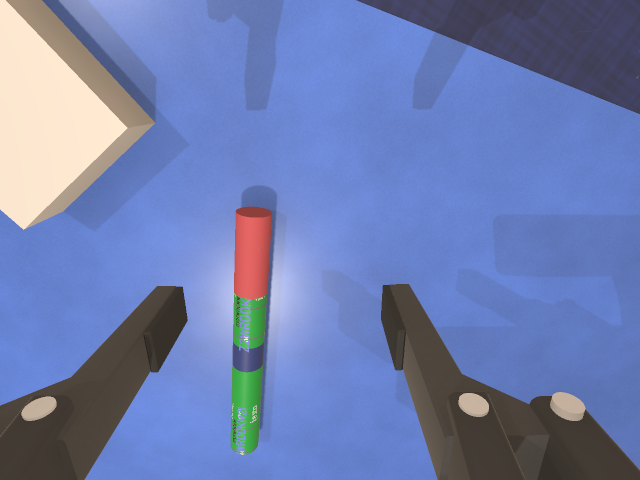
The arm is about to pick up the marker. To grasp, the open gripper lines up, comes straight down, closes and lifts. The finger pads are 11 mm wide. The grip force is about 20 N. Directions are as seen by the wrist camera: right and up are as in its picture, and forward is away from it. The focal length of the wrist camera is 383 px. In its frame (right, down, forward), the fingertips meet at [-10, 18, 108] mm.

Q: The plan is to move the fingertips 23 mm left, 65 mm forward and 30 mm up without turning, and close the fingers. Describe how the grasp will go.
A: It's held firmly, and lifts cleanly.

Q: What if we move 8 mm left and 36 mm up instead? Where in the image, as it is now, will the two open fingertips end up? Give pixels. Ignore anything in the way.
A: [155, 174] and [351, 173]

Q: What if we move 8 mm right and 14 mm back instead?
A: [200, 312] and [425, 311]
